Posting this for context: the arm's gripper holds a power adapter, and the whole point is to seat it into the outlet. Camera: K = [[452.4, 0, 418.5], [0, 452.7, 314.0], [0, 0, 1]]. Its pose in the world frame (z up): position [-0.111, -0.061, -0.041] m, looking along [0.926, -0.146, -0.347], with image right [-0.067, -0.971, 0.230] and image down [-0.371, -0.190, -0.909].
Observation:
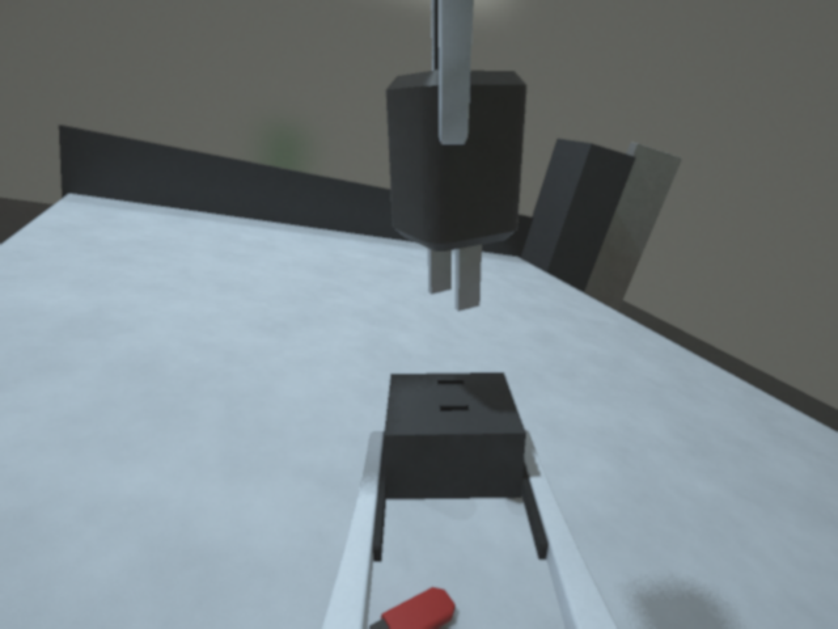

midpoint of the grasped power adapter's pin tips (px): (453, 300)
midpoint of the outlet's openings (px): (452, 394)
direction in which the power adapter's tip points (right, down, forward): [0.03, 0.91, 0.42]
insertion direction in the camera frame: [0.01, 0.93, 0.37]
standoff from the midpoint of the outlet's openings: 24.6 mm
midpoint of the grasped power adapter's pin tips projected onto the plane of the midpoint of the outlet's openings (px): (452, 384)
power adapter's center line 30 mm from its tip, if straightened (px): (454, 176)

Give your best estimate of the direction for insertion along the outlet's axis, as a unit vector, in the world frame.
[0.00, -0.25, -0.97]

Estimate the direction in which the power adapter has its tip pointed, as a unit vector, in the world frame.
[0.05, -0.26, -0.96]

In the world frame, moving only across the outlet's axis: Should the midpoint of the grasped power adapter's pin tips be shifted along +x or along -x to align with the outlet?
-x

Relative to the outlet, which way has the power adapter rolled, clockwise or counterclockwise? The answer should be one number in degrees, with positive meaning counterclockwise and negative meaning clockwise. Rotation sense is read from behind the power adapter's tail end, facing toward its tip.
29

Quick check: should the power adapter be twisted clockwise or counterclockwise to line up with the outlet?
clockwise

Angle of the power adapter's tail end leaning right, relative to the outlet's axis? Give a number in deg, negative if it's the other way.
0

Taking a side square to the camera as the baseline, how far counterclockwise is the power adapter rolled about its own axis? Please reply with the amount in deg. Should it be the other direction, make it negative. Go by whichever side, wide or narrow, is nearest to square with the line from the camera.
33

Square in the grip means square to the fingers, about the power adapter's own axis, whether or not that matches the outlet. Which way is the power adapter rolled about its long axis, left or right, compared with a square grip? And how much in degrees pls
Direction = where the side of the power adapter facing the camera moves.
right, 29°

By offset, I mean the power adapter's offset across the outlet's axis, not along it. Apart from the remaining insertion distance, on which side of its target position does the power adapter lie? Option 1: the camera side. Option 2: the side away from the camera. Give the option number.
2
